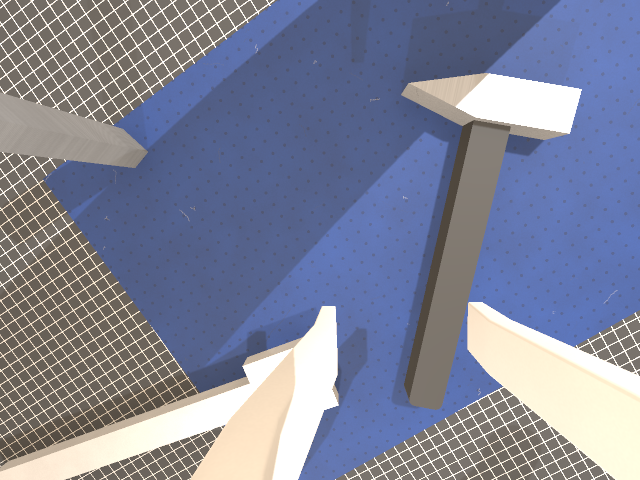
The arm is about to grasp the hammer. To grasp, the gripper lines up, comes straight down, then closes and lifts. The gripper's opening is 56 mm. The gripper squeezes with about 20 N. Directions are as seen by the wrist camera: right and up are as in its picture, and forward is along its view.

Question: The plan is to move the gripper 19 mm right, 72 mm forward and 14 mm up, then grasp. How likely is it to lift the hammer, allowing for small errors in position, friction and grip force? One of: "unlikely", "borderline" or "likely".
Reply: unlikely

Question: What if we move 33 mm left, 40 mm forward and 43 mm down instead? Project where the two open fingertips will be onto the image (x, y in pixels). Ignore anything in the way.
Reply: (273, 389) and (376, 387)

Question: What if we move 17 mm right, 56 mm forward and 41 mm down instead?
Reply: (360, 373) and (456, 372)

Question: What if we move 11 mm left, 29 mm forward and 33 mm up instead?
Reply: (313, 252) and (422, 248)
